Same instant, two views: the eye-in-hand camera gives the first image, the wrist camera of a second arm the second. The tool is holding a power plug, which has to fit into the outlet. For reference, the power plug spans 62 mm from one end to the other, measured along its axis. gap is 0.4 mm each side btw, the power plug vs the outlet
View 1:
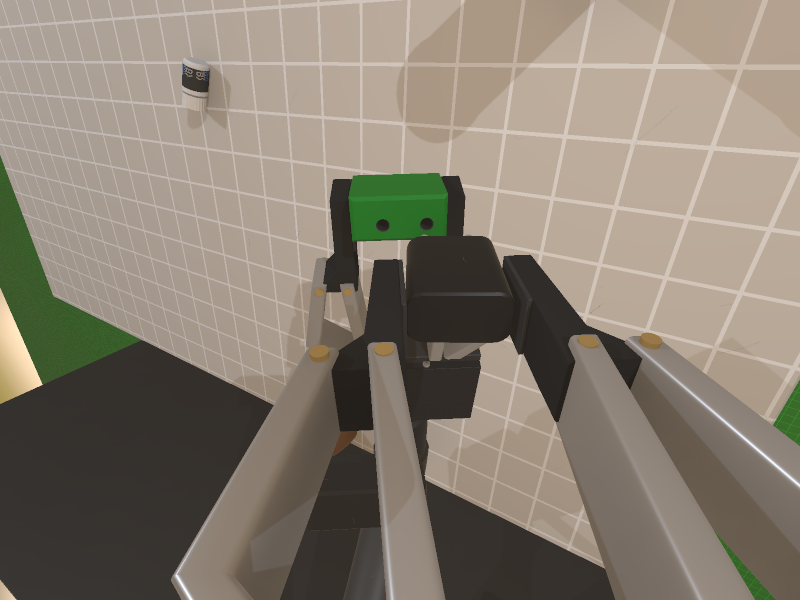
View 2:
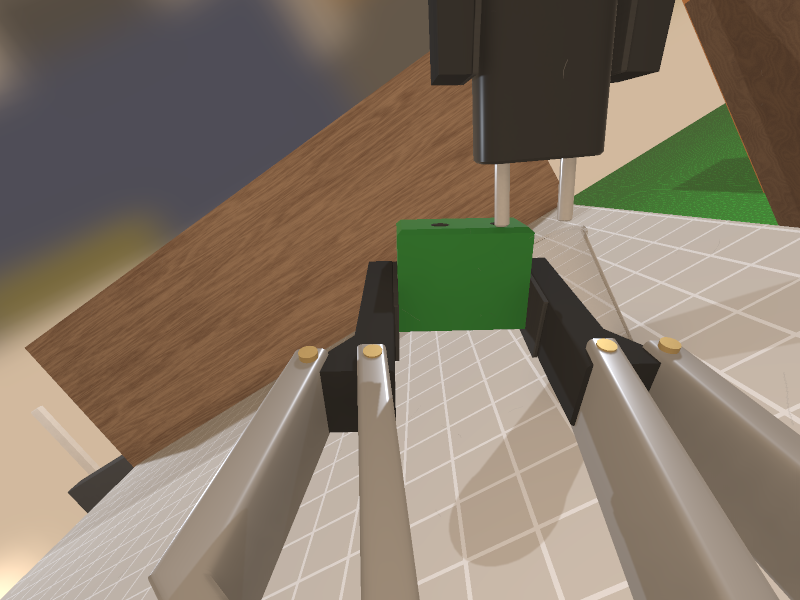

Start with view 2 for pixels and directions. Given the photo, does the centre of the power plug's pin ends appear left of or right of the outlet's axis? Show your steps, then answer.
Leading end at (533, 223), outlet at (469, 224)
Gap along the axis ≈ 1.2 mm
Pushed straight in, it lands at (532, 227)
Its miss has a component of 63.0 px right
Scale that way ≈ 3.3 px/mm
Offset = 63.0 / 3.3 = 19.1 mm
So: right
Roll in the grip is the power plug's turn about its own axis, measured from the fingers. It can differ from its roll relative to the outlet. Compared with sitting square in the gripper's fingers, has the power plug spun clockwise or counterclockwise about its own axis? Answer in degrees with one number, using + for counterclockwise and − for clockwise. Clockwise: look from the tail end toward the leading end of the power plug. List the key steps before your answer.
Across its leading end, its midline runs from (494, 226) to (571, 219)
Square in the fingers, that would run from (494, 226) to (571, 219)
So it's rolled about 0°
So: 0
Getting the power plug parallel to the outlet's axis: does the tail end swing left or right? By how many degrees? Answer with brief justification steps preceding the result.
Leading end at (533, 223)
50 mm back along its center line: (539, 30)
If it were straight, that would be at (552, 30)
The difference has a component of 12.7 px left
At about 4.07 px/mm, that's 12.7 / 4.07 = 3.1 mm
Its tail end leans asin(3.1 / 50) = 4° that way, so its leading end points right
So: right, 4°
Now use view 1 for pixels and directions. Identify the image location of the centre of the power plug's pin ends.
(446, 238)
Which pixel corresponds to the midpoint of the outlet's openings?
(404, 224)
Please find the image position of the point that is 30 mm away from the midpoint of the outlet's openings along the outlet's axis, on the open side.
(408, 256)
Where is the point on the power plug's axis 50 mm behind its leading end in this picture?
(456, 299)
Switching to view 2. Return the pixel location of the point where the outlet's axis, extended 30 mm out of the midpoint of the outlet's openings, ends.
(474, 121)
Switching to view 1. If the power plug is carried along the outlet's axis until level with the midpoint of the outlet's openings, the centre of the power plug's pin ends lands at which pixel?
(445, 237)
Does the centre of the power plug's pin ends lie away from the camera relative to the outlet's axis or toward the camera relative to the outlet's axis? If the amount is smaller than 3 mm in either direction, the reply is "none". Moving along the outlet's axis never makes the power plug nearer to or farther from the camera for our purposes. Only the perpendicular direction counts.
away
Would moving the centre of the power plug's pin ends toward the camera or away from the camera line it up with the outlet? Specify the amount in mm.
toward, 10.3 mm
